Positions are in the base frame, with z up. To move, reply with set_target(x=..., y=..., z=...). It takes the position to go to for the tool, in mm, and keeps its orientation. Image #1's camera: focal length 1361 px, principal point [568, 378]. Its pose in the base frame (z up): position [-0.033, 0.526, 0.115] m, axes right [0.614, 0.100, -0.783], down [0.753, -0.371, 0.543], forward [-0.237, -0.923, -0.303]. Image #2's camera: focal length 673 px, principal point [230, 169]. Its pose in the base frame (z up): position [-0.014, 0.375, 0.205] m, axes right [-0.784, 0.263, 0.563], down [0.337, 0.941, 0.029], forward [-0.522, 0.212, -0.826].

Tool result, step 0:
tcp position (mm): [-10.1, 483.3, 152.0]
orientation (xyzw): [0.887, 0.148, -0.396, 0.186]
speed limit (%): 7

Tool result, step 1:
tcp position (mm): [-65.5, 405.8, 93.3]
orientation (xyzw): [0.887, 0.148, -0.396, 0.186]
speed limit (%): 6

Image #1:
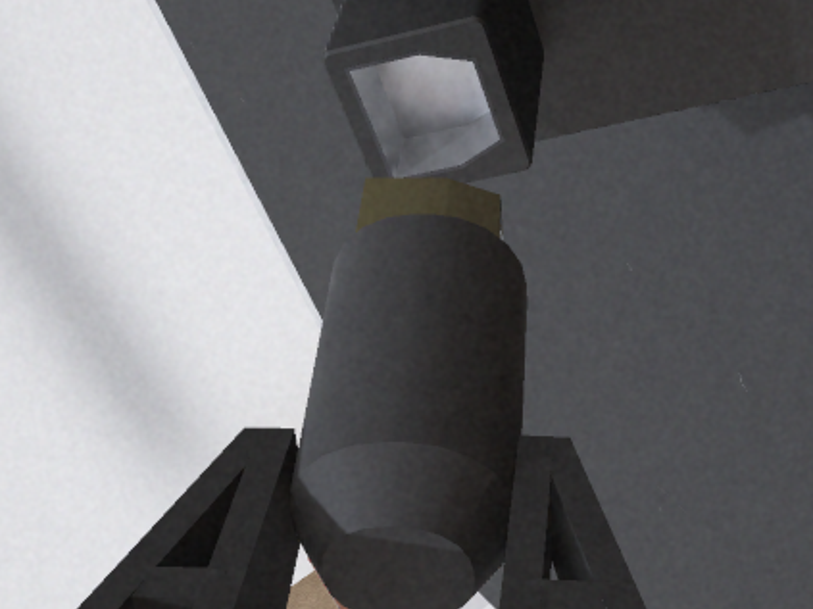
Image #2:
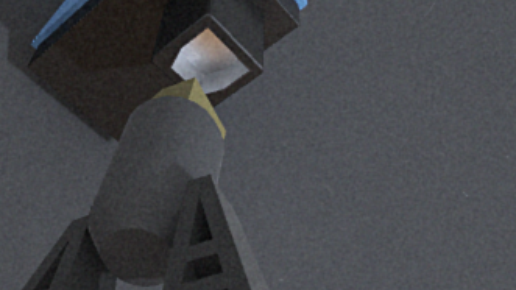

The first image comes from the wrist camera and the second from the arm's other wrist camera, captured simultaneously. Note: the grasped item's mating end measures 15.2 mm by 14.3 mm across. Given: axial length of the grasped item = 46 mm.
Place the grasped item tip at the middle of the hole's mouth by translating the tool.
set_target(x=-82.3, y=397.9, z=82.2)
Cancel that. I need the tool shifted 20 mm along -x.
set_target(x=-85.5, y=405.8, z=93.3)
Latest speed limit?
6%
